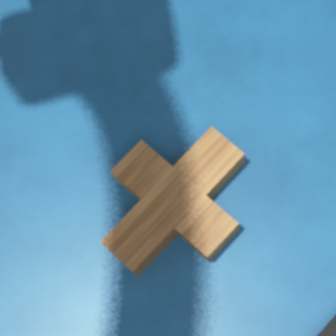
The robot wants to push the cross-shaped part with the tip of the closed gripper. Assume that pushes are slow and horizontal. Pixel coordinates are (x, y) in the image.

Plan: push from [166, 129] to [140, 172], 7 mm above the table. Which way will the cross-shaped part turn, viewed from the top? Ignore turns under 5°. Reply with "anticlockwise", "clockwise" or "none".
anticlockwise
